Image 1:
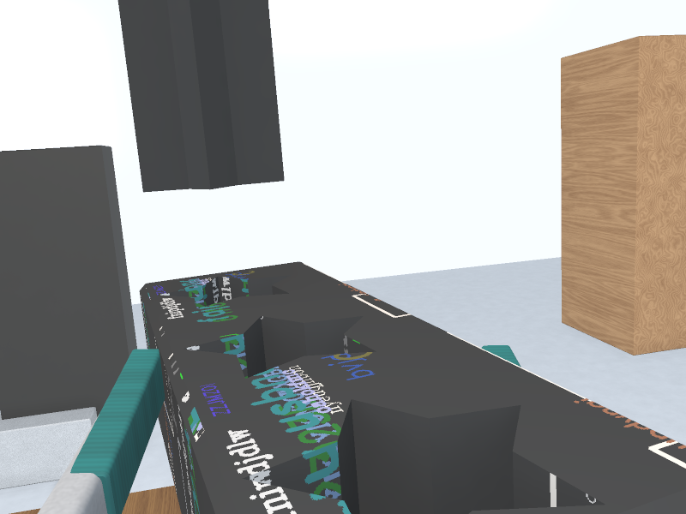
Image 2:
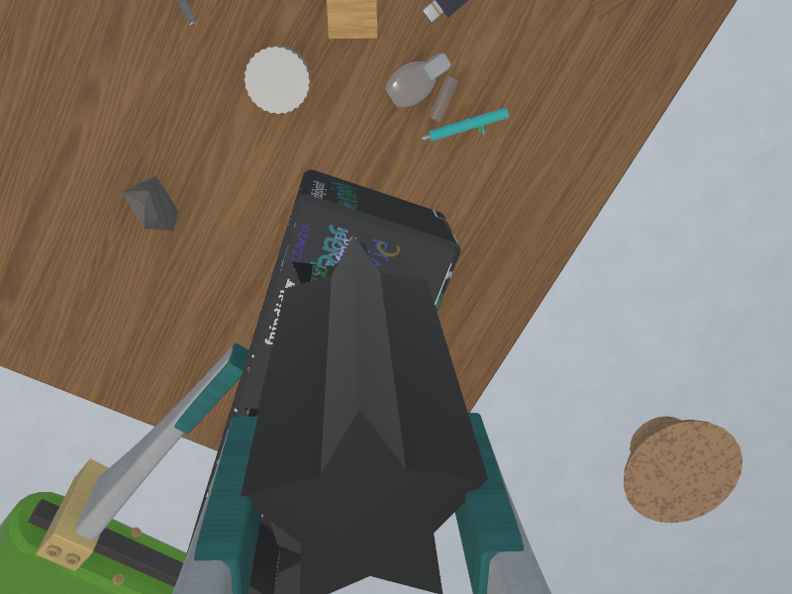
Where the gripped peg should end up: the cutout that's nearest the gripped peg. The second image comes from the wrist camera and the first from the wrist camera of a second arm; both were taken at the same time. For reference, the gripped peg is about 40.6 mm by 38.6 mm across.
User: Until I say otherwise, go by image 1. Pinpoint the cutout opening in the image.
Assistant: (231, 288)
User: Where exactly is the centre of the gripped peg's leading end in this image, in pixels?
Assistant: (216, 185)
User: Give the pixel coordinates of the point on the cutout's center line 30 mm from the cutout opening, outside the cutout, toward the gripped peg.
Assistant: (220, 186)
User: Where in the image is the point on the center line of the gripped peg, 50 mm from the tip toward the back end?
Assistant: (197, 10)
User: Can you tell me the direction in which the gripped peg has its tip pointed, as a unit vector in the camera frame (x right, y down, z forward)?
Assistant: [0.07, 0.98, 0.18]
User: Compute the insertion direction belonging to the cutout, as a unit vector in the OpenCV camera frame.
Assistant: [0.07, 0.98, 0.18]
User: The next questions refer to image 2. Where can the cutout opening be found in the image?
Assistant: (344, 298)
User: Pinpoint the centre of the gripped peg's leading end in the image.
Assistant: (357, 305)
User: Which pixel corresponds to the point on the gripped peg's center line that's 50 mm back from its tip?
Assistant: (361, 389)
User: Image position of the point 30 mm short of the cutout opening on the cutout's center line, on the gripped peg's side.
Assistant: (344, 335)
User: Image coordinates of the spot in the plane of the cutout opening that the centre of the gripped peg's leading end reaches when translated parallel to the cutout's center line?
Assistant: (356, 270)
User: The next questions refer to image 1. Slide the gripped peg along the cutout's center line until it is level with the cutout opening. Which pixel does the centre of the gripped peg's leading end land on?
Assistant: (226, 282)
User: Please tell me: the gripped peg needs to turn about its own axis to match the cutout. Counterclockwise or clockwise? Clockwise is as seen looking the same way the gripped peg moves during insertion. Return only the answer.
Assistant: Clockwise
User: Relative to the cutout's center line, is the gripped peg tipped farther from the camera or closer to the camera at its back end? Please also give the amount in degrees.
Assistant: 0°
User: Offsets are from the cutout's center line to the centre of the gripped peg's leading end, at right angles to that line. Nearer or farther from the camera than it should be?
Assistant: farther
